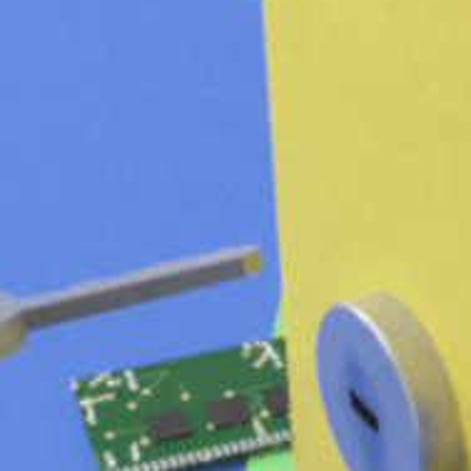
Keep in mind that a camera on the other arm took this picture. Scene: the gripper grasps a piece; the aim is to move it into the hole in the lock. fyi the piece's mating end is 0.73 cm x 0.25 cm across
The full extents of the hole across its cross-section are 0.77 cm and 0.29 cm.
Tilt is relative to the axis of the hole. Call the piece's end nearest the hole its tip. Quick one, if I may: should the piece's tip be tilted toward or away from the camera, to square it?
Away

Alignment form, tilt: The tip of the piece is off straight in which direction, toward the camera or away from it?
The tip is off straight by 4° toward the camera.

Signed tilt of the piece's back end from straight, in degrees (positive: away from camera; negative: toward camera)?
+4°

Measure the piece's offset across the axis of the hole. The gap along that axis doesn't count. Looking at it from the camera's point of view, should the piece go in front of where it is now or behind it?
behind

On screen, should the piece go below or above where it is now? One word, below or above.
below

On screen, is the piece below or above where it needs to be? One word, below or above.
above

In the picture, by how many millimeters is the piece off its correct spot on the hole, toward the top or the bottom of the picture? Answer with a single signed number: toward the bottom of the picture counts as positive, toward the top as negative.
-21.7 mm
